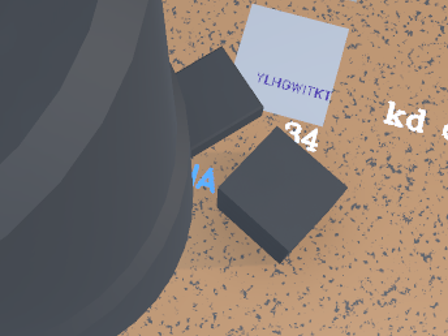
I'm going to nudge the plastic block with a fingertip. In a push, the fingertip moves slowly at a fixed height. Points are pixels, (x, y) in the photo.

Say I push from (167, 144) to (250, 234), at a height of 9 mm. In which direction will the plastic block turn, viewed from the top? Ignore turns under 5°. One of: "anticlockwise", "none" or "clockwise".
anticlockwise
